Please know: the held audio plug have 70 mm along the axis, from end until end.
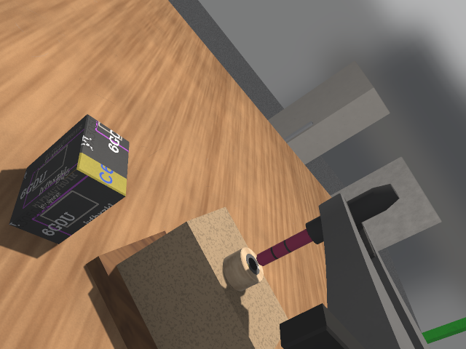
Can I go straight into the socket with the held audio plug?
Yes. It's lined up and straight, so guide it straight in.
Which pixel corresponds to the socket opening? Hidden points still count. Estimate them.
[252, 264]
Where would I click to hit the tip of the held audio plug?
[259, 260]
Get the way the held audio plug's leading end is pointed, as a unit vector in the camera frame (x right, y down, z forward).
[-0.78, 0.50, 0.38]
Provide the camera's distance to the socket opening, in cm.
19.3 cm
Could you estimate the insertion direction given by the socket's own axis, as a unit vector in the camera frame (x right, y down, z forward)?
[-0.78, 0.50, 0.38]
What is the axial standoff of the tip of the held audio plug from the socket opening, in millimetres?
4 mm
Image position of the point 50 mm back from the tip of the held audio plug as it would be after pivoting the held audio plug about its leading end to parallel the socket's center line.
[351, 213]
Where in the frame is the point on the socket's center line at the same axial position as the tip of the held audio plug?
[259, 260]
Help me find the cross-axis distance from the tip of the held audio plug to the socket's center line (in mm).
0 mm
